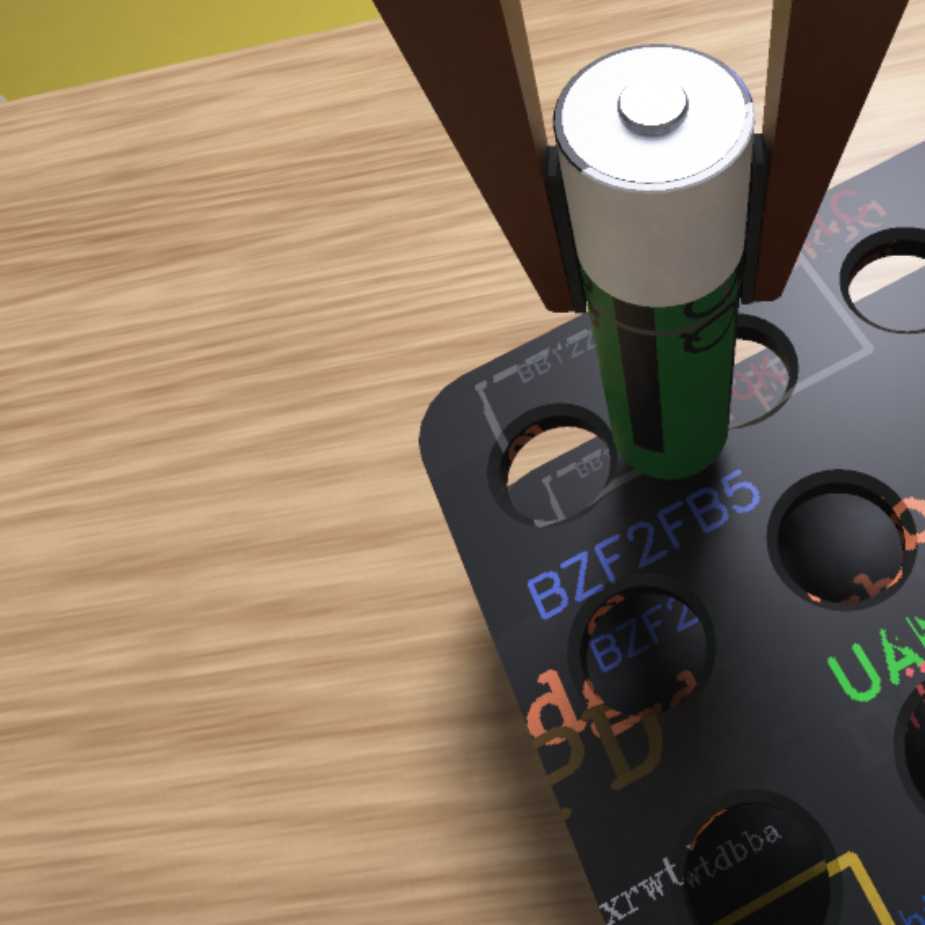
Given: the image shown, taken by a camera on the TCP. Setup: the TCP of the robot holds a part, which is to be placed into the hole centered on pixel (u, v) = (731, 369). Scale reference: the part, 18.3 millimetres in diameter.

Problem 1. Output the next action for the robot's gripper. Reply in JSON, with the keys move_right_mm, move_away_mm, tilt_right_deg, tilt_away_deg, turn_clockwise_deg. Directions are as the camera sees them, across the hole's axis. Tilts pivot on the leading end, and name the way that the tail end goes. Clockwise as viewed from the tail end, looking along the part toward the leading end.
{"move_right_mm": 11.9, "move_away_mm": 11.5, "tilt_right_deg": -7, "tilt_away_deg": 1, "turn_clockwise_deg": 0}
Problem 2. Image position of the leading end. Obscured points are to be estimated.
(670, 426)
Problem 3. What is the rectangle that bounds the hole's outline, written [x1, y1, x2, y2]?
[676, 321, 788, 419]
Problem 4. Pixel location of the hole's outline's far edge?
(720, 323)
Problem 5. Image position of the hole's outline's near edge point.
(744, 418)
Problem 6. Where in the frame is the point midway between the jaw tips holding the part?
(663, 294)
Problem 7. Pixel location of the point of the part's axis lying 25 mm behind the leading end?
(665, 342)
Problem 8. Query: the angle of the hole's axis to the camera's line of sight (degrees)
30
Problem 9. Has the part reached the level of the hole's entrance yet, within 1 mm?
No
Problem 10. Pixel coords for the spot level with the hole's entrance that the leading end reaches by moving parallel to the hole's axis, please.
(676, 444)
